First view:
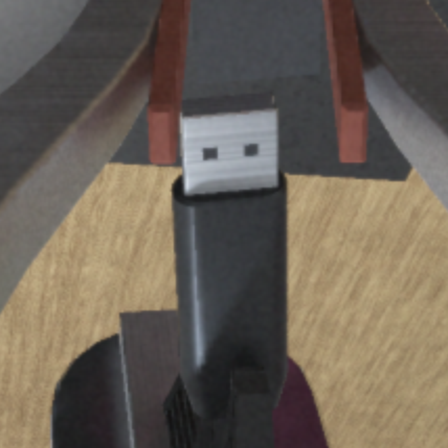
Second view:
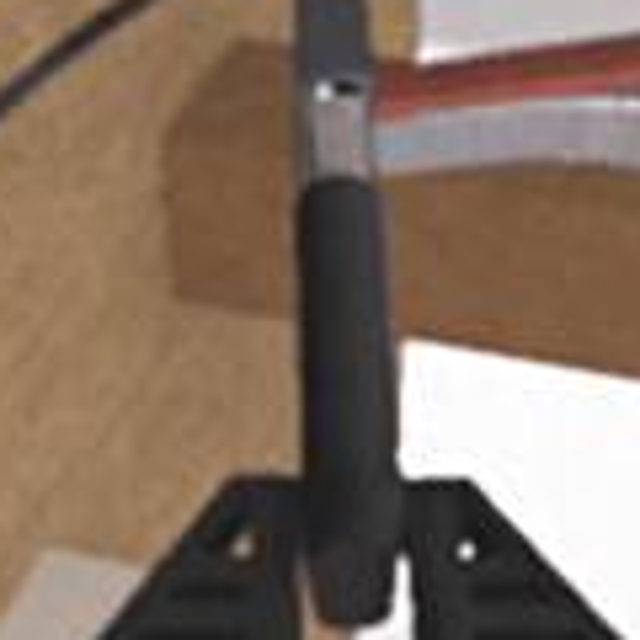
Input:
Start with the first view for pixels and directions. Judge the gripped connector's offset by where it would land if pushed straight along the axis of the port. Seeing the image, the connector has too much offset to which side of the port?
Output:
The left
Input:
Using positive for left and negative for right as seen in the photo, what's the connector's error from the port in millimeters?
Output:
+4 mm
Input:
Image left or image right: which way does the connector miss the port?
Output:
Image left
